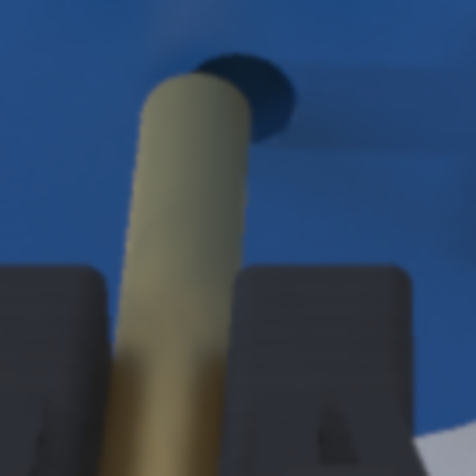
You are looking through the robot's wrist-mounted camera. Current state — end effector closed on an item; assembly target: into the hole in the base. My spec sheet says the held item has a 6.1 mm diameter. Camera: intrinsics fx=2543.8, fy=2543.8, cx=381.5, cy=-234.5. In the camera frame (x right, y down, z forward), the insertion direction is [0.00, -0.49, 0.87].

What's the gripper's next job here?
Move the item 2 mm to the right. Then guide it straight in.
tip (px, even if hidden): (197,113)
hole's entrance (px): (239,102)
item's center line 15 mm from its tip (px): (180,293)
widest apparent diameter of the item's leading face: 93 px
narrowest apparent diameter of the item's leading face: 74 px
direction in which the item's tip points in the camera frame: [-0.01, -0.49, 0.87]
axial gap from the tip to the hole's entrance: 1 mm
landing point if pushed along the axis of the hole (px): (198,101)
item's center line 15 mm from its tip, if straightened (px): (178,293)
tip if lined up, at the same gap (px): (238,114)
